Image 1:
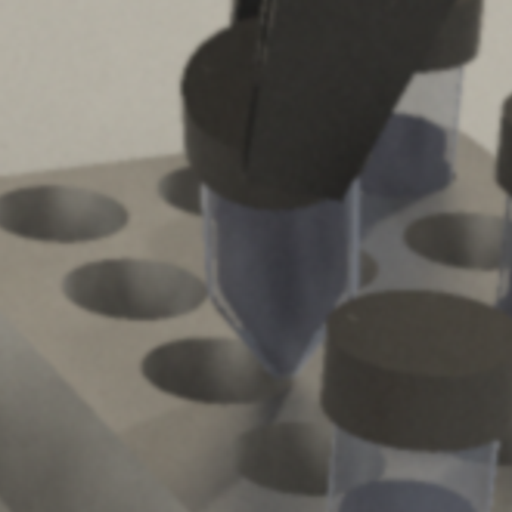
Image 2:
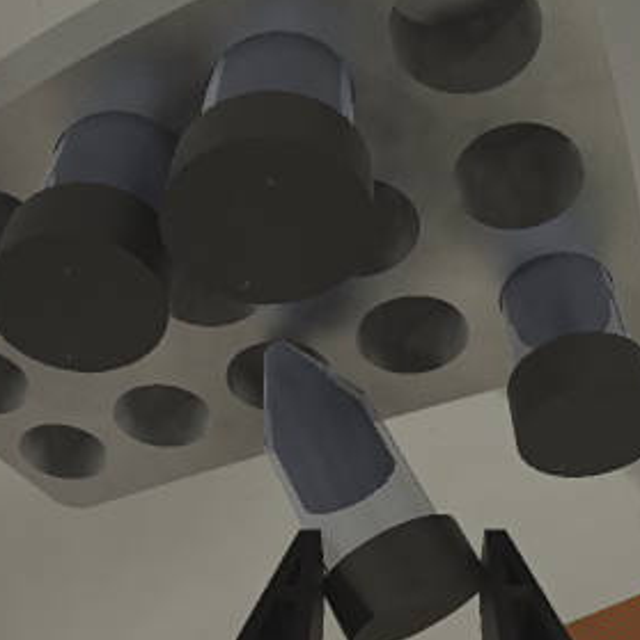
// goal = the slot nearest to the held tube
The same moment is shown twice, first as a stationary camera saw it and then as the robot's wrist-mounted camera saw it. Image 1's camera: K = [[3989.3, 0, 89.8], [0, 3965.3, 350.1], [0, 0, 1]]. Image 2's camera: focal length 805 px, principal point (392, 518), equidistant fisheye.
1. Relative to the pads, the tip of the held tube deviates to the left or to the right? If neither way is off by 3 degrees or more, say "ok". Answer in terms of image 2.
Left
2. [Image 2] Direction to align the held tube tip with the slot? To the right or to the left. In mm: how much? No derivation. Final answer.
Right, 1.0 mm
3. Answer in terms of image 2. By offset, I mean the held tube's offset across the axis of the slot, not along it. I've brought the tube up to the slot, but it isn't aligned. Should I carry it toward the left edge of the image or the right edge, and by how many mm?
The right edge, 1.0 mm
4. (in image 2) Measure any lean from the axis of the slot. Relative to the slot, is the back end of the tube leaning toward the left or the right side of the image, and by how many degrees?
Toward the right side, 25 degrees
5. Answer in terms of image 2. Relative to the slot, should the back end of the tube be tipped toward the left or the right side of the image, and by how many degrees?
Toward the left side, 25 degrees
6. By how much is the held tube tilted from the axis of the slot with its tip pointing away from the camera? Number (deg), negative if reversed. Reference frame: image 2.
-4
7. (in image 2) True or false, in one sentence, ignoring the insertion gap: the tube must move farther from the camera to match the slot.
True, it must move farther from the camera.
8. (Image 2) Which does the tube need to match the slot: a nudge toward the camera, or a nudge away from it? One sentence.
It needs a nudge away from the camera.
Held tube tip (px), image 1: (284, 365)
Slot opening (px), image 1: (217, 370)
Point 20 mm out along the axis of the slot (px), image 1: (224, 260)
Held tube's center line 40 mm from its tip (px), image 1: (280, 204)
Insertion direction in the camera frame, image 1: [-0.05, 0.90, 0.44]
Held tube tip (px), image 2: (276, 350)
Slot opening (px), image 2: (279, 378)
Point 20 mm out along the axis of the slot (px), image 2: (277, 446)
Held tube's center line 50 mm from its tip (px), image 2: (377, 535)
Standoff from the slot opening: 1.4 mm
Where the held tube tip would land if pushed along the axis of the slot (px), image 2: (276, 345)
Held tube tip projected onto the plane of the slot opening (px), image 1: (283, 373)
